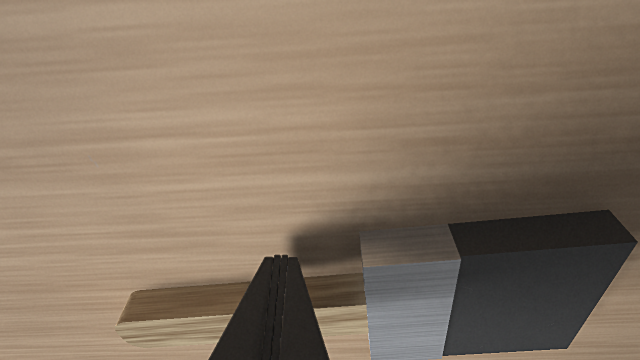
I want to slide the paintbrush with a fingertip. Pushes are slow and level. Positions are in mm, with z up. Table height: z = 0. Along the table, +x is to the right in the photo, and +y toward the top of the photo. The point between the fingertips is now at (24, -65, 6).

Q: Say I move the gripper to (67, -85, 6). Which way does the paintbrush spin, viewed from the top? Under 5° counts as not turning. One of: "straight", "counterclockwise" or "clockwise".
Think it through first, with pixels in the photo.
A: The push goes from (282, 270) to (411, 306).
In the photo, it goes mostly right.
The center of mass is at (395, 301).
The push's line passes through the center of mass.
Pushing right, through the center of mass, slides it with almost no turn.
Answer: straight
